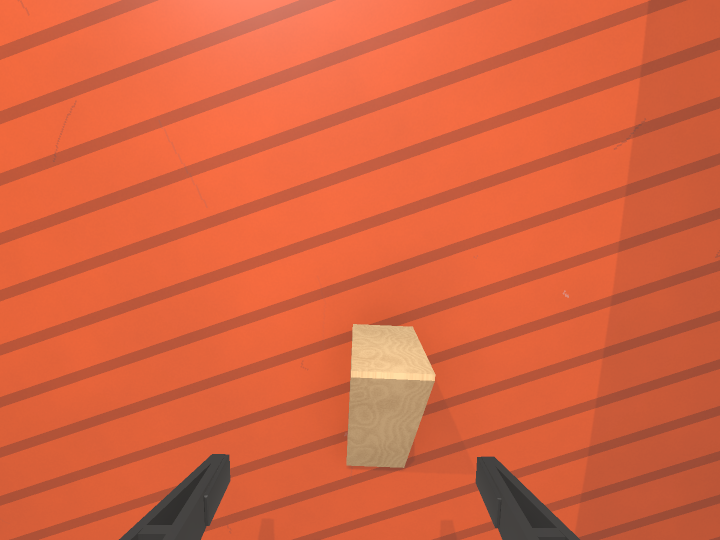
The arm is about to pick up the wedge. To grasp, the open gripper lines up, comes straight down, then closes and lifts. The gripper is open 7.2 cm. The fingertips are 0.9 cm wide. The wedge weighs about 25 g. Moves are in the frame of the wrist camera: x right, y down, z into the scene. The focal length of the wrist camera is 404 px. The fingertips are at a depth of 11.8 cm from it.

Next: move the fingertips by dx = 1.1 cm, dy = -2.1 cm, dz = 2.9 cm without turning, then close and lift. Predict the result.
It's held firmly, and lifts cleanly.

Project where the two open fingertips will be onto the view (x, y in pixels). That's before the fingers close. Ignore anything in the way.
(286, 370) and (484, 372)

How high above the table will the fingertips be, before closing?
2.4 cm

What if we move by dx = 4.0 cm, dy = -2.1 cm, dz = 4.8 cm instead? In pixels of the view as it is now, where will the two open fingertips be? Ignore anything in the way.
(366, 359) and (540, 361)

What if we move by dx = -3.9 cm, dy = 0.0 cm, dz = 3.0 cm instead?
(149, 427) and (345, 429)

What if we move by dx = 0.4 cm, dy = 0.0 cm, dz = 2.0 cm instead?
(261, 439) and (472, 441)
